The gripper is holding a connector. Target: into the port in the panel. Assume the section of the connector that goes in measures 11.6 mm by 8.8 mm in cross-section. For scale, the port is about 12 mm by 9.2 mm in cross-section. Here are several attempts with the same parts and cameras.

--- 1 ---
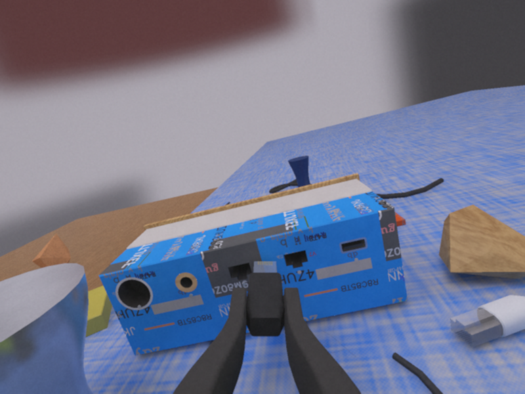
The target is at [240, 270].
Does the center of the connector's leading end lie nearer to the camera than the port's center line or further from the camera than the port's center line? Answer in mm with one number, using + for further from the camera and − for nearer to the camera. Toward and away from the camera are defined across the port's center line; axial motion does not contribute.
-5.2
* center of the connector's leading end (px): [265, 266]
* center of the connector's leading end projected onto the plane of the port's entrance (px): [265, 264]

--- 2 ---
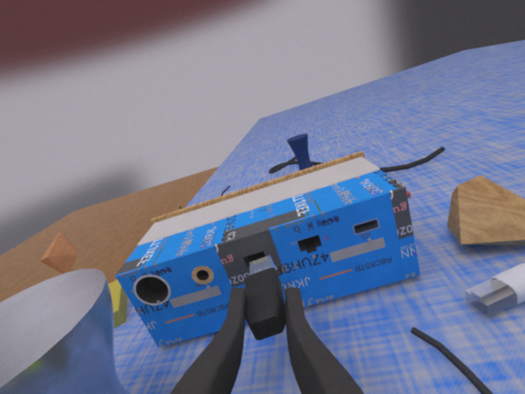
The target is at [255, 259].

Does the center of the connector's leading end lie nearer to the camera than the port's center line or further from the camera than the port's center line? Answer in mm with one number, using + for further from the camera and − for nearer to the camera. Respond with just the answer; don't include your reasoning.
-0.9
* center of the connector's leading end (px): [262, 263]
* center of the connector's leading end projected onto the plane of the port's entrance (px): [261, 258]

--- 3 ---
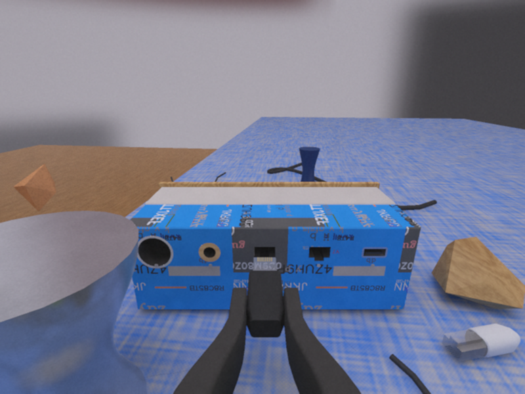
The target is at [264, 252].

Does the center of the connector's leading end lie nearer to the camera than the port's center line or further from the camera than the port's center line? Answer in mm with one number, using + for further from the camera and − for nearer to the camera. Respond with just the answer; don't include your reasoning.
0.0
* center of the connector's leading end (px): [264, 262]
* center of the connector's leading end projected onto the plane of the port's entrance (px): [264, 252]

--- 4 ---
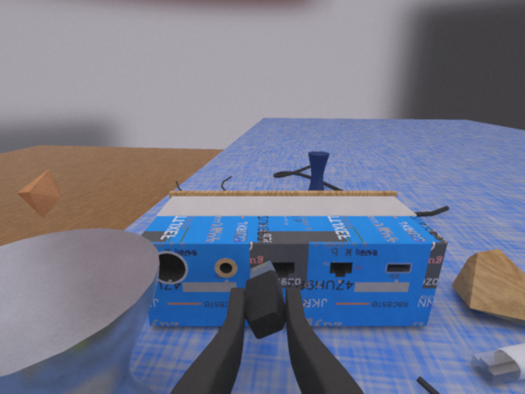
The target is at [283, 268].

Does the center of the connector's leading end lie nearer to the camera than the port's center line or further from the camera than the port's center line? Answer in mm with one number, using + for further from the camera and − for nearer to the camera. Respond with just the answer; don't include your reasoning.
-0.9
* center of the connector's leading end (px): [262, 269]
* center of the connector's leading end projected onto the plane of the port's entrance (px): [262, 267]

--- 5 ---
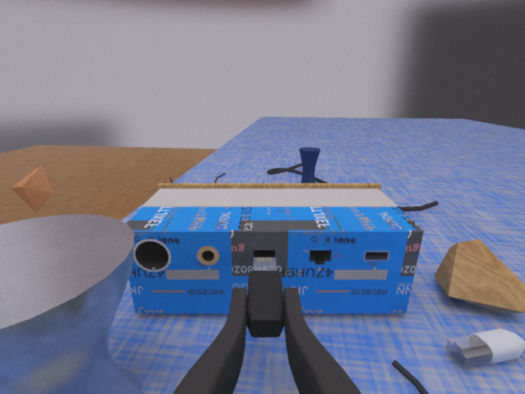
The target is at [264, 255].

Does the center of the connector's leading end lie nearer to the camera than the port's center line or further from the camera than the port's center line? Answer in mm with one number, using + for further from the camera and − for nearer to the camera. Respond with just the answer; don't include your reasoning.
0.0
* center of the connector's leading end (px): [264, 262]
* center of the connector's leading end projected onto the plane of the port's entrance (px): [264, 255]

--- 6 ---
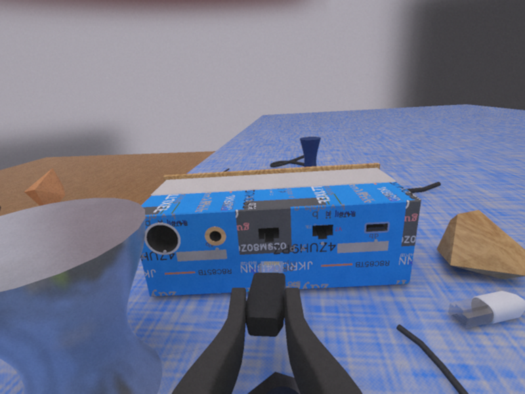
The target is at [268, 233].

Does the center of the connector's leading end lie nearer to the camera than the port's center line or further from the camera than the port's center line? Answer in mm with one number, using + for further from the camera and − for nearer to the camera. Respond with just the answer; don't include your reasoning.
+10.6
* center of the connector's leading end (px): [272, 266]
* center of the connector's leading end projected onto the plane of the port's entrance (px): [271, 249]

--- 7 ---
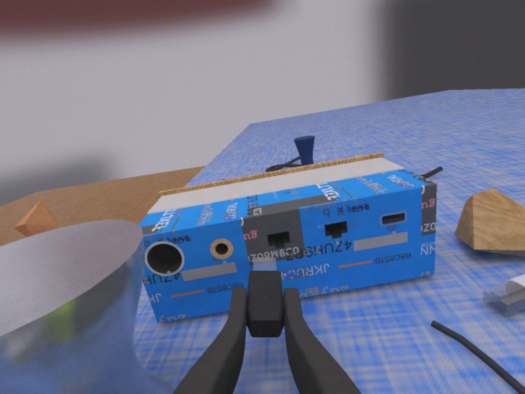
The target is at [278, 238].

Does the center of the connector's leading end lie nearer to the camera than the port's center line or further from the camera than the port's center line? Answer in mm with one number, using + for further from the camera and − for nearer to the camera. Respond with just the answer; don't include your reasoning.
+10.1
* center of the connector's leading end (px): [264, 262]
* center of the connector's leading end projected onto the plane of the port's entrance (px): [264, 258]

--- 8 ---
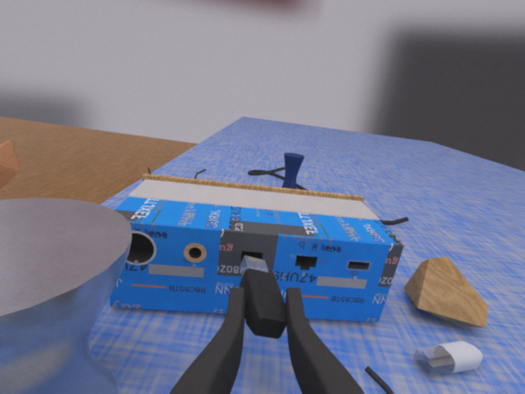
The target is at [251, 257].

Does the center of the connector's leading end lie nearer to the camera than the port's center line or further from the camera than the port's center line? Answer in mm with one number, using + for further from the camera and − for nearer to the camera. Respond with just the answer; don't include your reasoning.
-1.5
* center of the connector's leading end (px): [252, 262]
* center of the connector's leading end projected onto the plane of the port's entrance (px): [252, 255]
